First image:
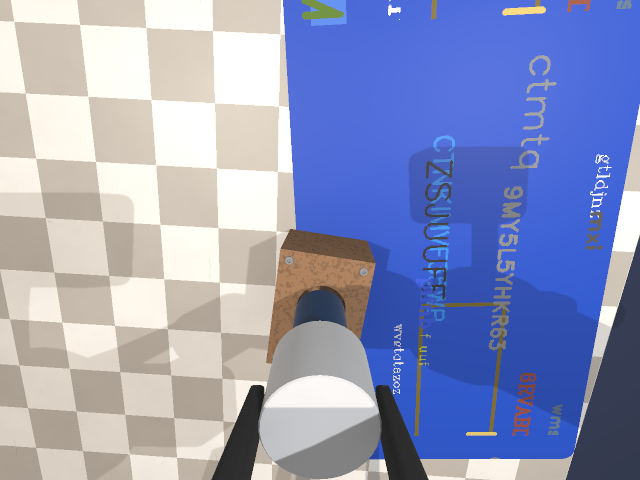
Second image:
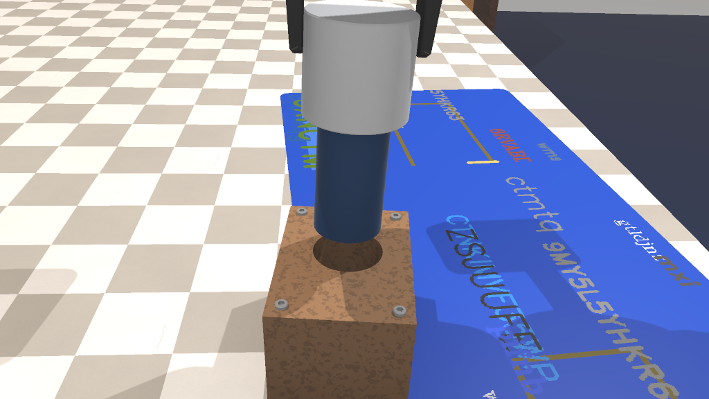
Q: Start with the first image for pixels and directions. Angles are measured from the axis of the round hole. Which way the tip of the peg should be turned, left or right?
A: It should be turned to the right.
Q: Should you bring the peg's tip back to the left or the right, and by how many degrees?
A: The right, 2°
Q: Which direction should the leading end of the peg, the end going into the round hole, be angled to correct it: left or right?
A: right
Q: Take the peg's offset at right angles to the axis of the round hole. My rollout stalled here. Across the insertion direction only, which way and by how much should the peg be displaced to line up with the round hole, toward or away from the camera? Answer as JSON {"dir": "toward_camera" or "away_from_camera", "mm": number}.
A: {"dir": "away_from_camera", "mm": 2.6}
